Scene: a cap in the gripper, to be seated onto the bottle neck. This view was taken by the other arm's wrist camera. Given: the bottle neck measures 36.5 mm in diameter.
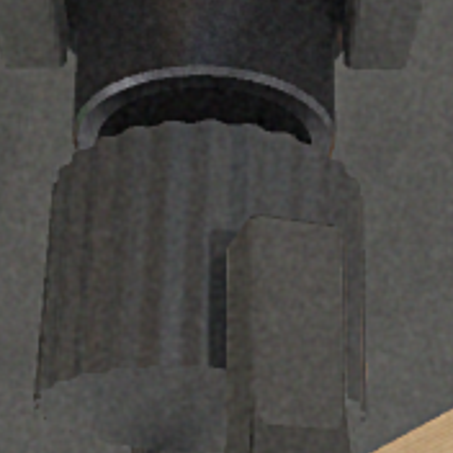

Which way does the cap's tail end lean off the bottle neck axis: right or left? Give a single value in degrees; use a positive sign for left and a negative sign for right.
1
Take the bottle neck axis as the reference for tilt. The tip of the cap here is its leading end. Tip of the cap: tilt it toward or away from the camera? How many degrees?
Toward, 2°
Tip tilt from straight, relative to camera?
2° away from the camera.
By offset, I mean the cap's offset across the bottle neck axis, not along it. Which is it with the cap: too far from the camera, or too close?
Too close to the camera, 2.2 mm.
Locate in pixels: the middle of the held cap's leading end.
(208, 210)
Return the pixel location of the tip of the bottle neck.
(204, 150)
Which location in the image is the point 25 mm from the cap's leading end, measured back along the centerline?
(201, 387)
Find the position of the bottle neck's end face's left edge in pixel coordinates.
(78, 148)
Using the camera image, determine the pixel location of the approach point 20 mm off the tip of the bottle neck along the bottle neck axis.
(202, 285)
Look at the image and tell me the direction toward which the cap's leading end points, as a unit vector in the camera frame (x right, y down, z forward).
[0.03, -0.97, 0.25]
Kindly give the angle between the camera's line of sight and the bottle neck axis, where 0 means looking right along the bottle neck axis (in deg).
60°
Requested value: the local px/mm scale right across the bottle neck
7.2
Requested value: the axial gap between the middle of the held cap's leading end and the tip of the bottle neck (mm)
10.1 mm
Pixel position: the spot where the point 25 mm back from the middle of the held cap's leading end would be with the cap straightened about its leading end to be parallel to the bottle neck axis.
(206, 389)
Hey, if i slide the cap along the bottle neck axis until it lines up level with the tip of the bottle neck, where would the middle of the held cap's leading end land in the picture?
(209, 142)
